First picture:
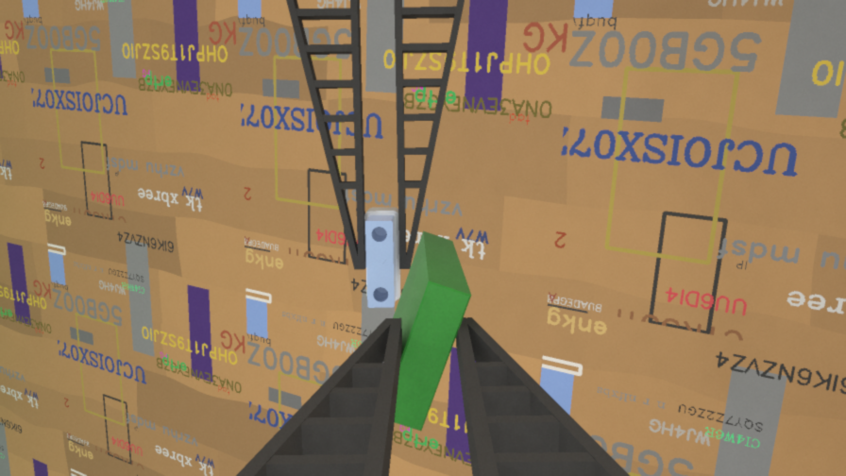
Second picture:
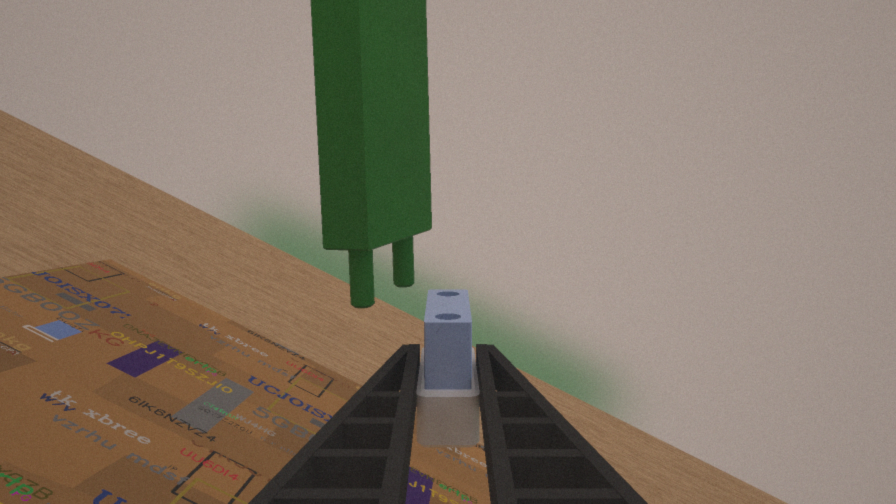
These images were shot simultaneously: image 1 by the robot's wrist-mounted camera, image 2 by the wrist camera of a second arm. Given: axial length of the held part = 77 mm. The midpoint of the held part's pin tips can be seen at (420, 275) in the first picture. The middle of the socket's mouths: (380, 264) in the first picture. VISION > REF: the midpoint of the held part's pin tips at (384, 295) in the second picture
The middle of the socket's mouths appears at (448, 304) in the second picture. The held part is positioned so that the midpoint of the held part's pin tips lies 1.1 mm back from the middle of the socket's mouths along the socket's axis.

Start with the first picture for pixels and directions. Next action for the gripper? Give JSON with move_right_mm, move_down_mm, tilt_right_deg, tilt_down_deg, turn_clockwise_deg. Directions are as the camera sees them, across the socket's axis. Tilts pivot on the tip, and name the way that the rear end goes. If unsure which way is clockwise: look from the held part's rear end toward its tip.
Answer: {"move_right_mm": -13.3, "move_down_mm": -3.3, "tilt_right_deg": -1, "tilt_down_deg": 0, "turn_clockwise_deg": -20}
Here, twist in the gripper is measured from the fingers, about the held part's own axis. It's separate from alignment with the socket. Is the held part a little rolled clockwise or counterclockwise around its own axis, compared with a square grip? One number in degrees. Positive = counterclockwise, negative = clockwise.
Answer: -19.8
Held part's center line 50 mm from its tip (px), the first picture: (422, 320)
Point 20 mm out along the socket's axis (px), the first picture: (375, 278)
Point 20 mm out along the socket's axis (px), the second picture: (448, 206)
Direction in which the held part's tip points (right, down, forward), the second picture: [0.02, 0.99, 0.15]
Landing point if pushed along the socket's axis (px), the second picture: (384, 300)
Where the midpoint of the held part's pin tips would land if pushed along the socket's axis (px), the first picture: (420, 274)
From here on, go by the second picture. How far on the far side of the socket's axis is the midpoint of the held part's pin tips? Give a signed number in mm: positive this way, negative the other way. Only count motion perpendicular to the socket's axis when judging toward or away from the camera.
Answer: 4
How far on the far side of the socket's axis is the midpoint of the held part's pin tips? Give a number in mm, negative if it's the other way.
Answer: 4
